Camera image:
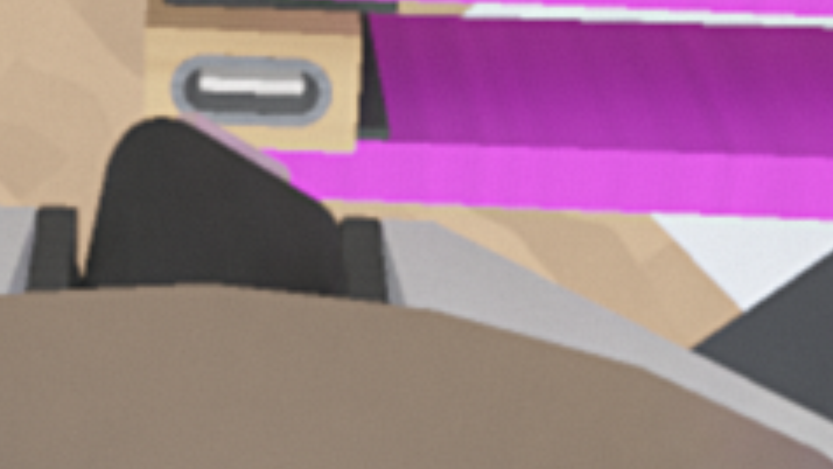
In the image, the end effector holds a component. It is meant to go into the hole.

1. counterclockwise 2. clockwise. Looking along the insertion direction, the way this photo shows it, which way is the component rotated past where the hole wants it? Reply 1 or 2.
2
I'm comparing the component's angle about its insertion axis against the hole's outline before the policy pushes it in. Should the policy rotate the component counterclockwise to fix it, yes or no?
Yes.
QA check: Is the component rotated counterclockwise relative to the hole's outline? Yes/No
No
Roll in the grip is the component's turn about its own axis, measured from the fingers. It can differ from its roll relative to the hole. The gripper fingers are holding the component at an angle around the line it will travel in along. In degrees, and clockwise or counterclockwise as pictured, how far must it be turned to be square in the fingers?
30 degrees, counterclockwise
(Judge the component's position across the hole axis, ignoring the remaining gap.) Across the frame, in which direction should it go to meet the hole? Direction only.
right
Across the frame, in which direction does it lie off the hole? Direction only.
left
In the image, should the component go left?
No
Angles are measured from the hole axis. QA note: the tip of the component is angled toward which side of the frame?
Right
